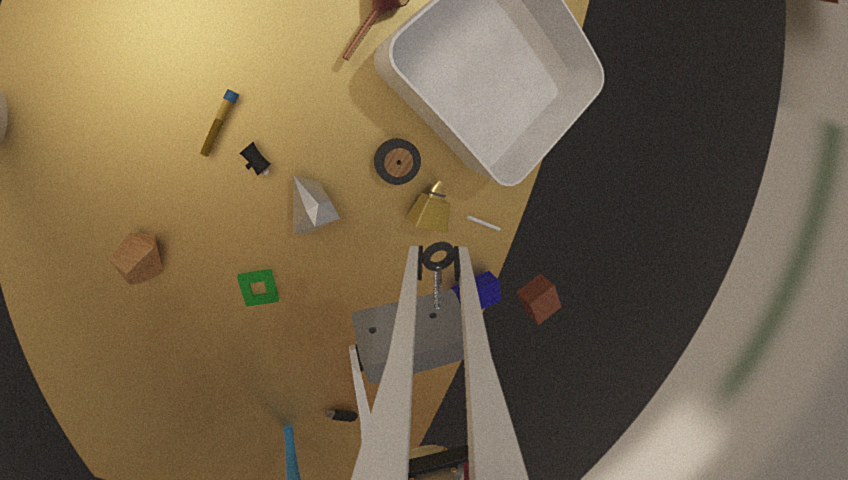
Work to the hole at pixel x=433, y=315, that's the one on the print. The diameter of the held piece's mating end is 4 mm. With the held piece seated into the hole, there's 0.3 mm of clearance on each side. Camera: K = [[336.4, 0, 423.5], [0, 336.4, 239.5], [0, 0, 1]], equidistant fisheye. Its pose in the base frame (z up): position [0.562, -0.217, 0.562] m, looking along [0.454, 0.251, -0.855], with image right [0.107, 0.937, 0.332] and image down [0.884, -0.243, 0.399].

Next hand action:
Swing the held piece's back end 5.7° nearer to the camera, pivoting on its tip. Shift the held piece 1.9 mm to the left and 9.8 mm further from the camera. Then guide it straight in.
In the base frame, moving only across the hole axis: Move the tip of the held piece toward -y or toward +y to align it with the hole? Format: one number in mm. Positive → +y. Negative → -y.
+2.0
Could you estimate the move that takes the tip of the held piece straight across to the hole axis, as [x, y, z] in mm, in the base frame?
[-2.9, 2.0, -9.3]
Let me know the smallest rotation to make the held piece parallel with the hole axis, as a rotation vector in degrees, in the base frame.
[1, 5, 2]
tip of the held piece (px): [436, 306]
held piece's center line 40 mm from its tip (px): [439, 247]
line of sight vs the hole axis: 33.5°
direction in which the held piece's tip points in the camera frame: [0.00, 0.79, 0.62]
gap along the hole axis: 23.5 mm
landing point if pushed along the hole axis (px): [435, 329]
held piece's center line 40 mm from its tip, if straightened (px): [438, 253]
